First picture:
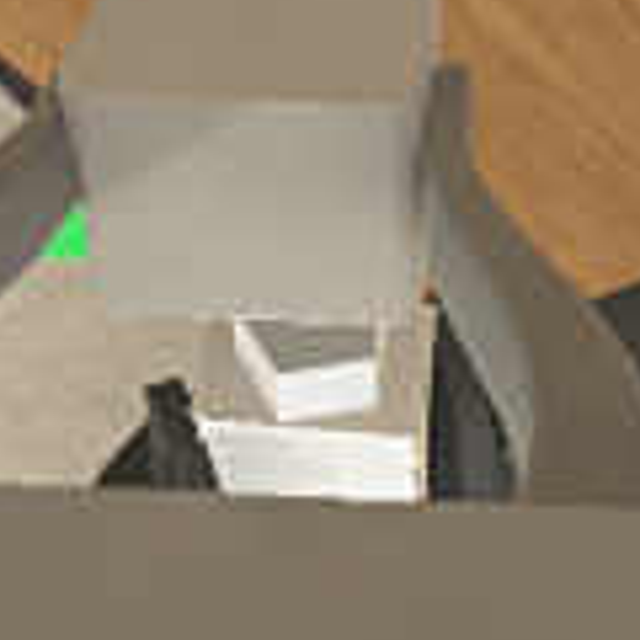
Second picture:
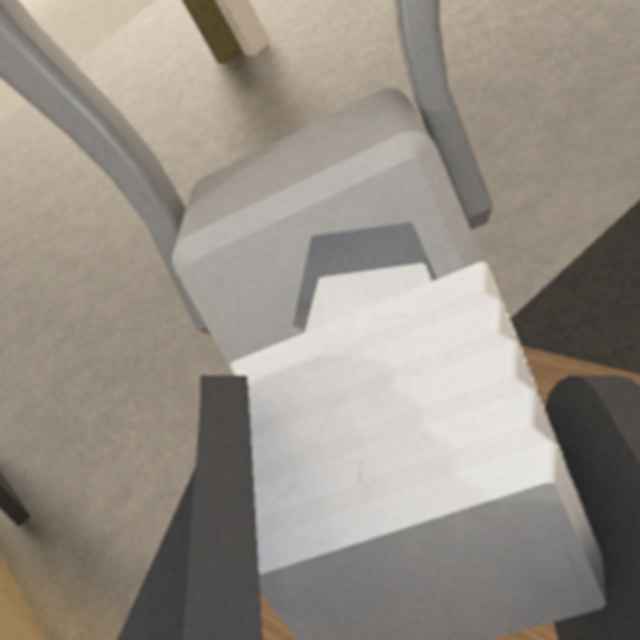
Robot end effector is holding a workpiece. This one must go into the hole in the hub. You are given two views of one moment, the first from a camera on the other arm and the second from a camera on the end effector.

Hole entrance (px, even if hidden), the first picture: (308, 245)
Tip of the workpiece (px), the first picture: (313, 314)
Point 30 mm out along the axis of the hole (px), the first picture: (321, 439)
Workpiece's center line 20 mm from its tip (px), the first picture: (319, 408)
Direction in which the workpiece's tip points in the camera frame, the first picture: [0.03, -0.61, -0.79]
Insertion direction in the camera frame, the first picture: [0.00, -0.78, -0.62]
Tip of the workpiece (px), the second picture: (374, 324)
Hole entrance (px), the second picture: (367, 292)
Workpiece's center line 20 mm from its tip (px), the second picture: (401, 452)
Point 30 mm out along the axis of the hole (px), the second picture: (392, 415)
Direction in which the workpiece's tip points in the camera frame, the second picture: [0.00, -0.66, 0.75]
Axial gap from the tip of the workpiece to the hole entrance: 10 mm
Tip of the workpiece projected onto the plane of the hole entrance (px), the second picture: (368, 291)
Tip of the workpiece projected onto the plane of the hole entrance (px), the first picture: (309, 246)
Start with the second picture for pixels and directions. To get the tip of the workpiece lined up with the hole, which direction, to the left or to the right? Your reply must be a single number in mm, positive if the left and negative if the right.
0
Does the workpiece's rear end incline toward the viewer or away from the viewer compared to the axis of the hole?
Away
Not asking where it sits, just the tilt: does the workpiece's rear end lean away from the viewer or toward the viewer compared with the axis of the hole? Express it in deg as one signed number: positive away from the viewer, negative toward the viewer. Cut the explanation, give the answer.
14.2
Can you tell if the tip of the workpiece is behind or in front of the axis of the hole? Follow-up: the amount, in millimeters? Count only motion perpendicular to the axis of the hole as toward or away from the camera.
0 mm
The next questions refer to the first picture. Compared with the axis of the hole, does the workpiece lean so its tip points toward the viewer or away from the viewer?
Toward
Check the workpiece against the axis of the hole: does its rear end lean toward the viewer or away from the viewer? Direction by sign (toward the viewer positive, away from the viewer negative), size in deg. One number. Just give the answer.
-14.1
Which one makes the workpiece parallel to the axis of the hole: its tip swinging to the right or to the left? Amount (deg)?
0.4° left
